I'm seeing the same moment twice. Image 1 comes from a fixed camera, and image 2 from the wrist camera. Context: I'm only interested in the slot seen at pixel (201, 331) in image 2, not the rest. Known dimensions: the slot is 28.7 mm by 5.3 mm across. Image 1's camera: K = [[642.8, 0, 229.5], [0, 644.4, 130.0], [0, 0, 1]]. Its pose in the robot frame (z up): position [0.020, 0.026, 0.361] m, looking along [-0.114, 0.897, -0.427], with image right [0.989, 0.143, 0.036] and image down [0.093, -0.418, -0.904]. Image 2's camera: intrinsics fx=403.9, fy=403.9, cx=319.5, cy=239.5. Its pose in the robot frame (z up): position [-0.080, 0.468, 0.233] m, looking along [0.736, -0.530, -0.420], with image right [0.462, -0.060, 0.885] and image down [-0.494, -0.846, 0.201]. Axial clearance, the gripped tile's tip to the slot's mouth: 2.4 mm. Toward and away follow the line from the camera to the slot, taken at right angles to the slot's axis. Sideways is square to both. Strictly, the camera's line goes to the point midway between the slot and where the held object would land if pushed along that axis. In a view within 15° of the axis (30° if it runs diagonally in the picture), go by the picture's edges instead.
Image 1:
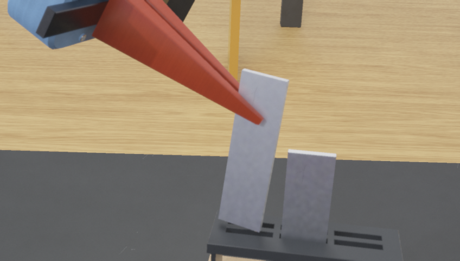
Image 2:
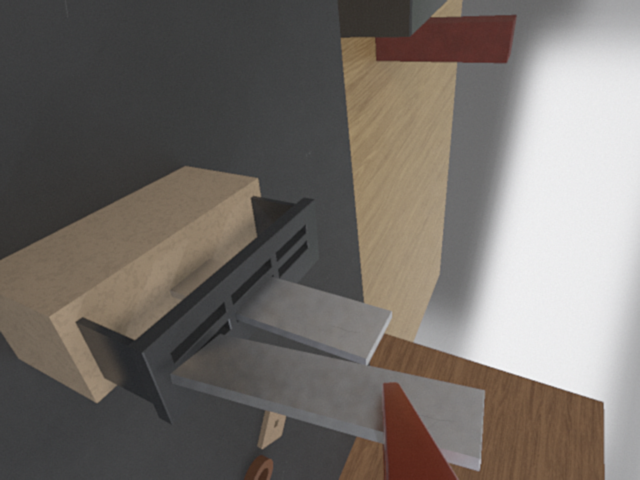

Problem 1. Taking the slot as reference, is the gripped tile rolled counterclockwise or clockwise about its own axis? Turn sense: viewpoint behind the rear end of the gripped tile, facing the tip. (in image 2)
clockwise
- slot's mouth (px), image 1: (251, 223)
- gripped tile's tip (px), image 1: (239, 224)
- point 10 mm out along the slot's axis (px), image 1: (251, 209)
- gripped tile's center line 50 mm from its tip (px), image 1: (252, 150)
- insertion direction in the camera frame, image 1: [-0.04, 0.90, 0.43]
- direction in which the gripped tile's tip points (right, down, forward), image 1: [-0.15, 0.92, 0.37]
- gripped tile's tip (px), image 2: (197, 356)
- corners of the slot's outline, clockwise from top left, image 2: (170, 353), (224, 301), (227, 312), (174, 363)
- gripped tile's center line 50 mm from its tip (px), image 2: (324, 387)
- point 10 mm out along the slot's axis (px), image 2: (222, 339)
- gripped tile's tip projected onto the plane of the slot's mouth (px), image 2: (192, 354)
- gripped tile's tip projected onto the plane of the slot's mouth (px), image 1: (239, 227)

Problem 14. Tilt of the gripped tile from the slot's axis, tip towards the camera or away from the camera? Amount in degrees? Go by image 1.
towards, 4°

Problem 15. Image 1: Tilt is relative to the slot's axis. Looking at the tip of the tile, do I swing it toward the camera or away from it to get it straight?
Away
